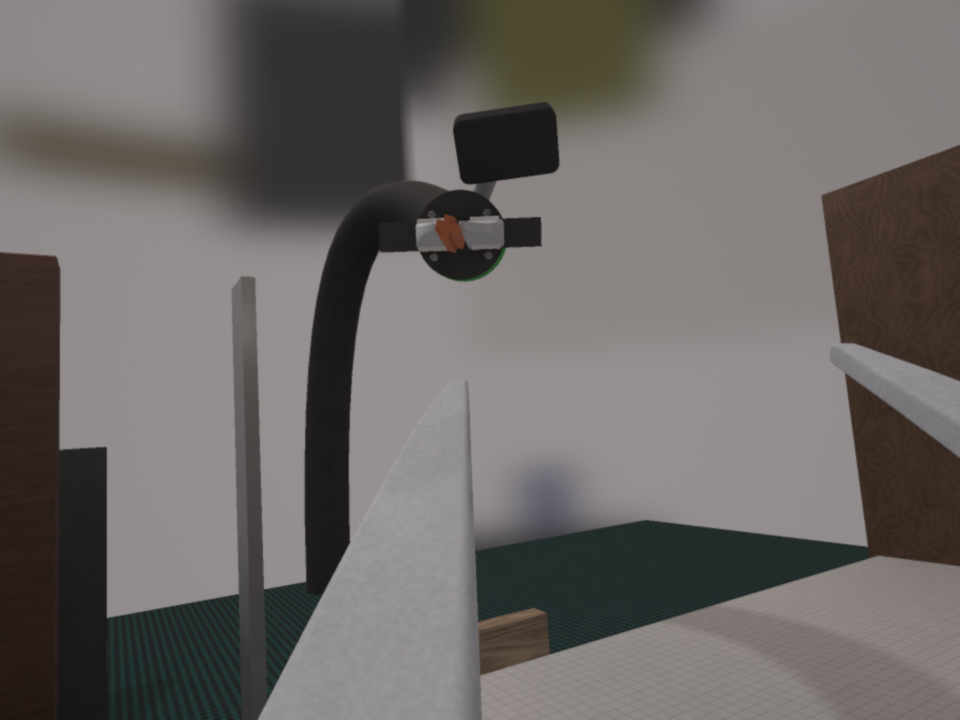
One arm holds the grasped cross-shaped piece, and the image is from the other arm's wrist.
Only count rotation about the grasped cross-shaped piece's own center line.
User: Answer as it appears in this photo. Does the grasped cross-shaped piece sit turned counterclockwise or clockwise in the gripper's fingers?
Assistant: clockwise

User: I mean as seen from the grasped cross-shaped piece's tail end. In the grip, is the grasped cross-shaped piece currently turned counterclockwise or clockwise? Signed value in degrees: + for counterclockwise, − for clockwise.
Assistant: 19

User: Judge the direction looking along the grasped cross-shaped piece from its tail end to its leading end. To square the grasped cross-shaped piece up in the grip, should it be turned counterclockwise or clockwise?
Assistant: clockwise
